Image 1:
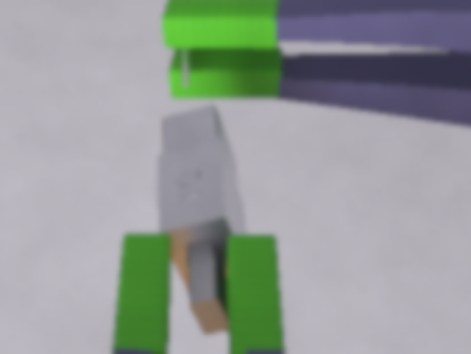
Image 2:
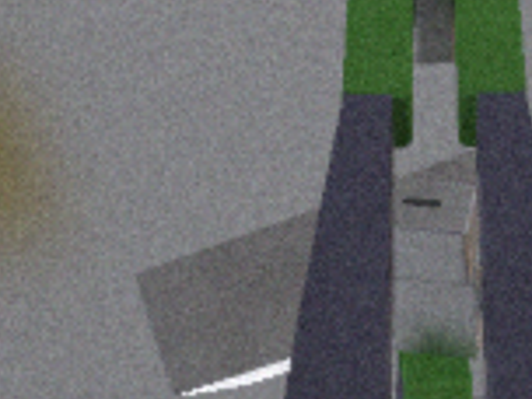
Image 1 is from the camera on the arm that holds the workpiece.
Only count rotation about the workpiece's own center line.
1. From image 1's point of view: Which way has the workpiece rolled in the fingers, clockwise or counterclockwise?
counterclockwise

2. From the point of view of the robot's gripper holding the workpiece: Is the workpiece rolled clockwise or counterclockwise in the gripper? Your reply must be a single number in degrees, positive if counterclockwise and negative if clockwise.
17

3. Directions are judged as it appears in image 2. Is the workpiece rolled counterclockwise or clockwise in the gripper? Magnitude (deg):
clockwise, 17°

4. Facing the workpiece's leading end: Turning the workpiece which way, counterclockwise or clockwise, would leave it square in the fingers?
counterclockwise
